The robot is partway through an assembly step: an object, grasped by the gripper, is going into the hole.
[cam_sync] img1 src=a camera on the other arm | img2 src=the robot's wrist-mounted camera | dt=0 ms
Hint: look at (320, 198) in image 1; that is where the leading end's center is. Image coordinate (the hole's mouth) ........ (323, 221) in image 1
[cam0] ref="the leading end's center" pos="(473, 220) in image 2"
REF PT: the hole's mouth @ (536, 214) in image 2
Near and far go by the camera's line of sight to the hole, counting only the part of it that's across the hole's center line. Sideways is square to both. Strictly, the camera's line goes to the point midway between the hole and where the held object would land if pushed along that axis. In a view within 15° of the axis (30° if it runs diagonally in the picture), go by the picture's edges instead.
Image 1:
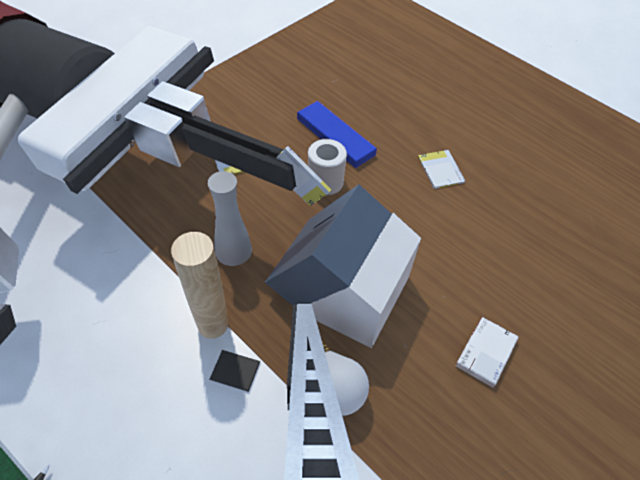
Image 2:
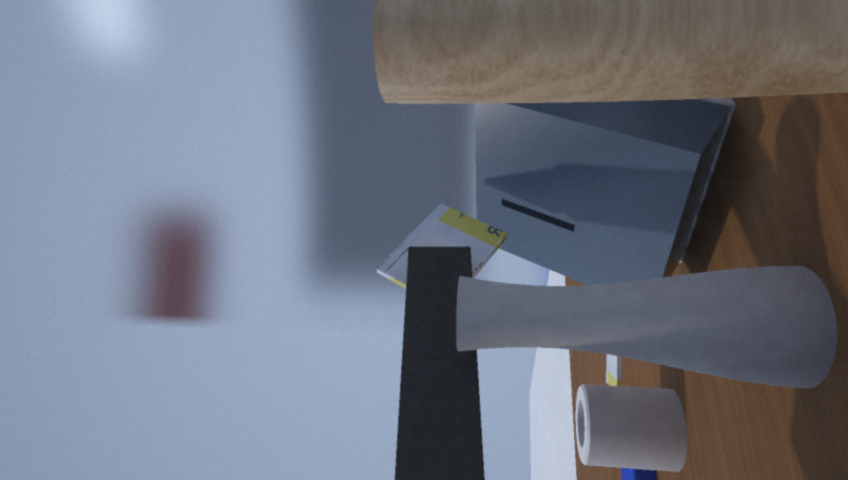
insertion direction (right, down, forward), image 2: [0.60, -0.56, 0.57]

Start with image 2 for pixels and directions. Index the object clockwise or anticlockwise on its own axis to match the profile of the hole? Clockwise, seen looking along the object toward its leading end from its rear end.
anticlockwise

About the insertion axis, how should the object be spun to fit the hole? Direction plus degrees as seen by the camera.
CCW 4°

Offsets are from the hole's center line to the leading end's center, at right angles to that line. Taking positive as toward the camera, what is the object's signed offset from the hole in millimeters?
-8.1 mm

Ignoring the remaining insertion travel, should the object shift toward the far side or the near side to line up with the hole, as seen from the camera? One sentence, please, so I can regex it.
It should shift toward the near side.
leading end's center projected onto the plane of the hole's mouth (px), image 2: (493, 199)
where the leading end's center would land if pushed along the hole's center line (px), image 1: (336, 212)
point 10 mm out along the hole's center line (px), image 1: (309, 210)

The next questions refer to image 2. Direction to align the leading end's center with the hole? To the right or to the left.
right

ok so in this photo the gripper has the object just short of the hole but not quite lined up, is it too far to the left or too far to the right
too far to the left
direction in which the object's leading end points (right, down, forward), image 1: [0.71, 0.69, 0.16]
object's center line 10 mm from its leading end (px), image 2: (454, 240)
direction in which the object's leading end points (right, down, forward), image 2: [0.59, -0.61, 0.52]

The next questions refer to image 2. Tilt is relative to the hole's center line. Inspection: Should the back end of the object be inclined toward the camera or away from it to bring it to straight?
The back end should be inclined 3° toward the camera.

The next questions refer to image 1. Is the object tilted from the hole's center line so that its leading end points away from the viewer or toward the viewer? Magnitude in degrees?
toward, 2°
